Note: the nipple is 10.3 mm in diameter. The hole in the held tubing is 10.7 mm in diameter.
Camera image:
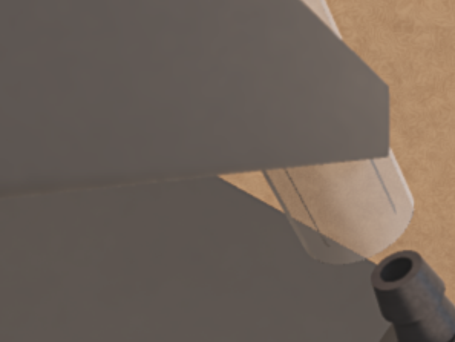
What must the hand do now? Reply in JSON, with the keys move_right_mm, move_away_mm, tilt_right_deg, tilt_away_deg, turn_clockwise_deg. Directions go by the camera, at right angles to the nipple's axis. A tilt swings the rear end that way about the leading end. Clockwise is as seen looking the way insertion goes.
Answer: {"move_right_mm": 1.3, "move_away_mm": 1.7, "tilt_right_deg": -3, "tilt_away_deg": 5, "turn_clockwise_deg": 0}
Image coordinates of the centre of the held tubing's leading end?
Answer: (358, 222)
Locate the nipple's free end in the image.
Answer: (396, 269)
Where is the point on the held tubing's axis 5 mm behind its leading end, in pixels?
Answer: (344, 195)
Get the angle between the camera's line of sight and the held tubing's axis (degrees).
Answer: 52
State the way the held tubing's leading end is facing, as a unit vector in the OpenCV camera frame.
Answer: [0.38, 0.67, 0.63]
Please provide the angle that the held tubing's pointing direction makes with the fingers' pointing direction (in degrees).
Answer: 42
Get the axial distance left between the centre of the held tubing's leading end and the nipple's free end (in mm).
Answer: 11.2
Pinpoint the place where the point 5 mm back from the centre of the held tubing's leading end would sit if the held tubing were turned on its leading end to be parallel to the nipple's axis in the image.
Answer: (342, 194)
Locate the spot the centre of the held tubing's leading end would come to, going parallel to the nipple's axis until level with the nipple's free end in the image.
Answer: (391, 280)
